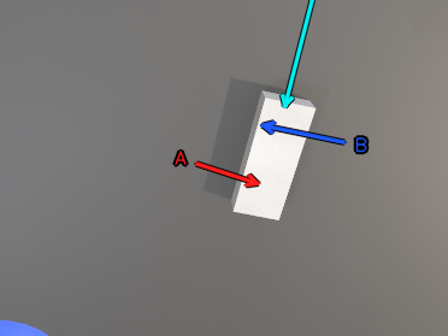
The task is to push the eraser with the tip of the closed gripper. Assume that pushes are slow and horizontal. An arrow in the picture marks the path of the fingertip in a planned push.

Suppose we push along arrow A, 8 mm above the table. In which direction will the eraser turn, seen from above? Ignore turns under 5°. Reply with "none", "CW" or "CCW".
CCW
